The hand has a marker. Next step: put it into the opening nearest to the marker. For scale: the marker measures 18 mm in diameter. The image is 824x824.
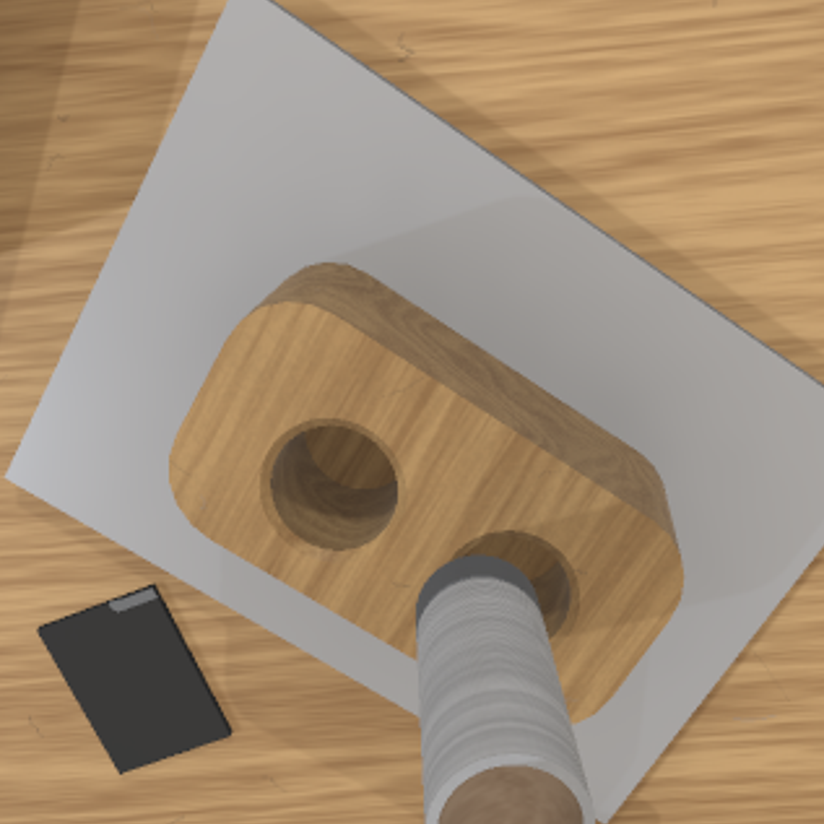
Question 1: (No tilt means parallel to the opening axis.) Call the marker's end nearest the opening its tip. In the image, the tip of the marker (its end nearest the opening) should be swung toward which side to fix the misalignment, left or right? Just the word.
right
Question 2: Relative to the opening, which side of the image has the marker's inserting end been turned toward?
Left
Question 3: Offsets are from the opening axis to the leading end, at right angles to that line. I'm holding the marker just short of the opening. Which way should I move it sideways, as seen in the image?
Right.
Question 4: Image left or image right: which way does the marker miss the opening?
Image left
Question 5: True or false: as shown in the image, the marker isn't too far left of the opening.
False
